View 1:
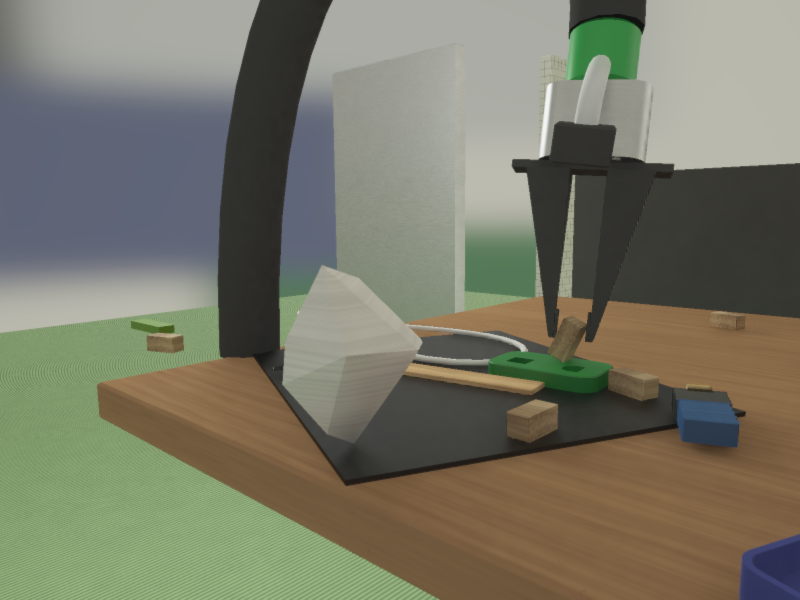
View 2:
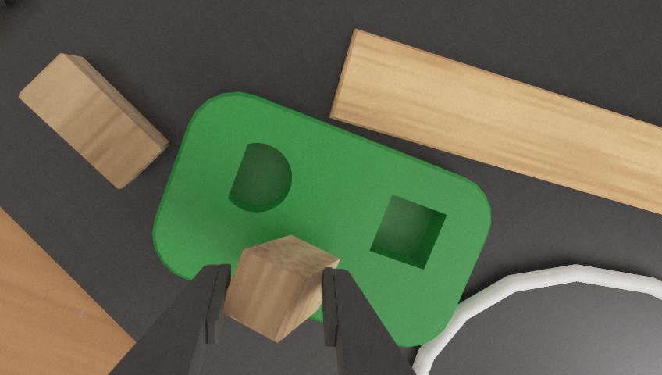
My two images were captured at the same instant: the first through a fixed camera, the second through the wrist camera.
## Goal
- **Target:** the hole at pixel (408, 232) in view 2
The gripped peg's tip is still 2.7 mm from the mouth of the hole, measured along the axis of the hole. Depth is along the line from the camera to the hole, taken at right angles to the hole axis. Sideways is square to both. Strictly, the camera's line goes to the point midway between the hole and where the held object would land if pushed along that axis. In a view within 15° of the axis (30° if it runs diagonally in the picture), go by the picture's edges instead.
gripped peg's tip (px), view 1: [559, 356]
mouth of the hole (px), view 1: [520, 360]
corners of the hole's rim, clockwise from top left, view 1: [505, 361], [515, 357], [535, 359], [525, 364]
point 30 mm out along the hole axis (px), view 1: [521, 318]
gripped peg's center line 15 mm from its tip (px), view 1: [568, 338]
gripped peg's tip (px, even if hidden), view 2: [305, 271]
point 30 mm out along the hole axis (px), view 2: [449, 272]
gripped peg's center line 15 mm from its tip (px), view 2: [284, 282]
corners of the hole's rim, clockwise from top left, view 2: [392, 194], [447, 214], [423, 269], [369, 250]
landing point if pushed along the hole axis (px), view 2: [304, 267]
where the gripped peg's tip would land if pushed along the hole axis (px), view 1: [559, 360]
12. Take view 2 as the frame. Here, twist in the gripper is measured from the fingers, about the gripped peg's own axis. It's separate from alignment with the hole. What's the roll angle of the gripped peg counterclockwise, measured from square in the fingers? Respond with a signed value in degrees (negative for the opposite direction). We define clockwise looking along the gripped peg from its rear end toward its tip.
-21
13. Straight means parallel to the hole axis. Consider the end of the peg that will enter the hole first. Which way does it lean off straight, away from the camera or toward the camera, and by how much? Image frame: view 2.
Away from the camera, 20°
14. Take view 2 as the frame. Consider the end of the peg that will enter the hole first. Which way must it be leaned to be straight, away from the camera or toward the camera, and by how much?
Toward the camera, 20°
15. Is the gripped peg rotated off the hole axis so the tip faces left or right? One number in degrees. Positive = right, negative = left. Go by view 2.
14
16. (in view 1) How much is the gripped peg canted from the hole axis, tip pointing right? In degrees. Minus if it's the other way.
-22
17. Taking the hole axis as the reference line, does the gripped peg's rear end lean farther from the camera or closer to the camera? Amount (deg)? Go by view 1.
11 deg closer
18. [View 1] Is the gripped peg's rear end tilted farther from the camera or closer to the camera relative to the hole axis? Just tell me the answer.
closer
